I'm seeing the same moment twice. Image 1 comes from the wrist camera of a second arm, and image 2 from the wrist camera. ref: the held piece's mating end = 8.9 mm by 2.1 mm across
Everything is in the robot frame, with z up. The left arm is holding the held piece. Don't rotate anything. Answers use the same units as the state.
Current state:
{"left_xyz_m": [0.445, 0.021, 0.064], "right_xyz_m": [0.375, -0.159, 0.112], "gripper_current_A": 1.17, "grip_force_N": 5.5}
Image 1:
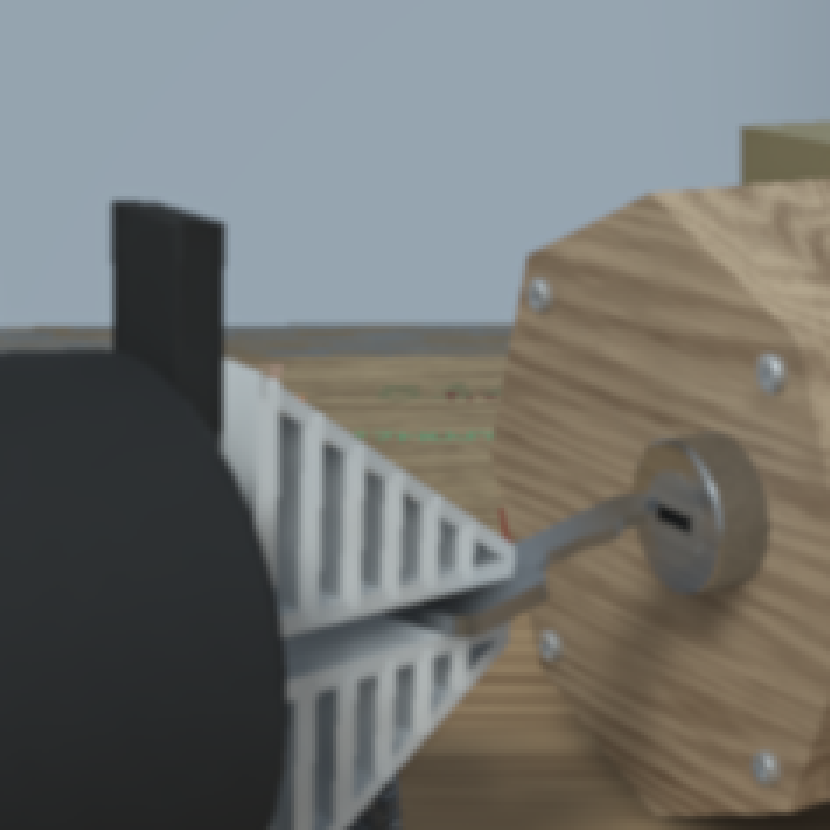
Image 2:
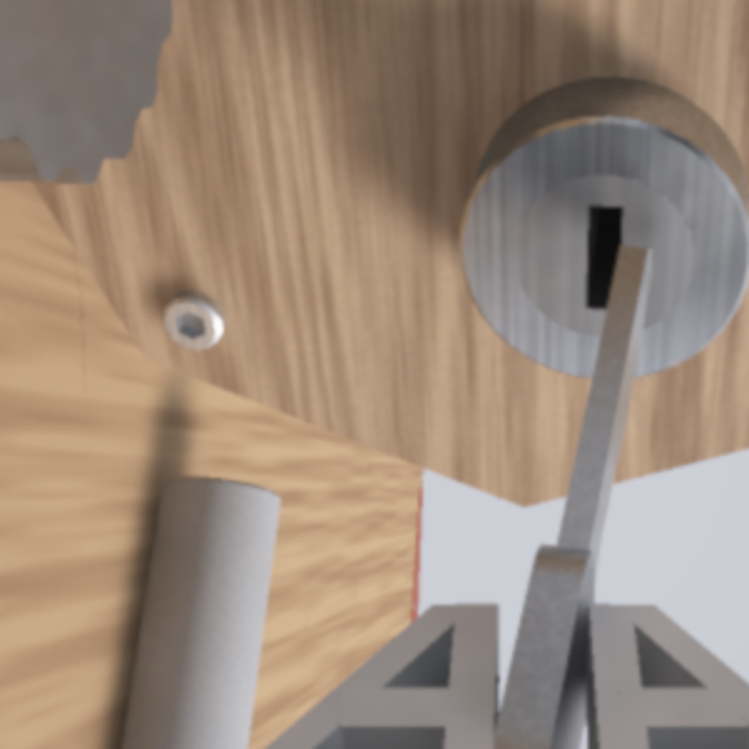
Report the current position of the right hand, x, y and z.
[0.375, -0.159, 0.112]
